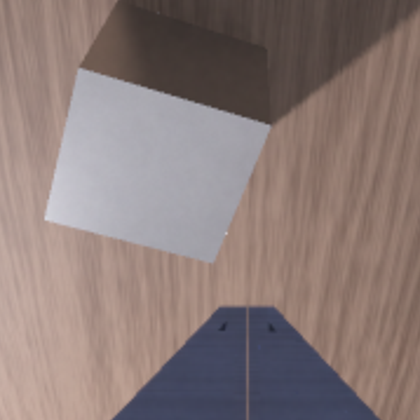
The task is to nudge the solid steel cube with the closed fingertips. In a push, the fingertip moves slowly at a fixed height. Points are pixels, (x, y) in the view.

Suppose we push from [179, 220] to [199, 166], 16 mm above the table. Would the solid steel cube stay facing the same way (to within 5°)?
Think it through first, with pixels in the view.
In the view, it goes mostly up.
The center of mass is at [163, 127]. Projected to the push's height, it's at [168, 108].
The push's line passes right of the center of mass.
Pushing up, right of the center of mass, turns it counterclockwise.
Answer: No.
